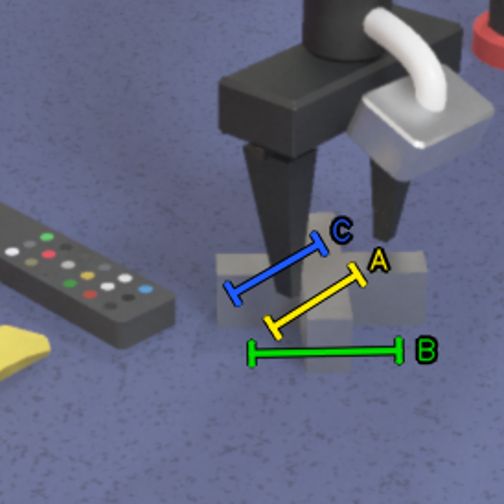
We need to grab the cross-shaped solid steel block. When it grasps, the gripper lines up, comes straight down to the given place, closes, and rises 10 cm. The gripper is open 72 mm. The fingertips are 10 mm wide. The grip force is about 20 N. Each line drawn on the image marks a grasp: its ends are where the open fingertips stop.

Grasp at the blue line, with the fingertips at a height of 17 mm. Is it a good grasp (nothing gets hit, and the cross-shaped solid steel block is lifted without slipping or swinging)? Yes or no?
No
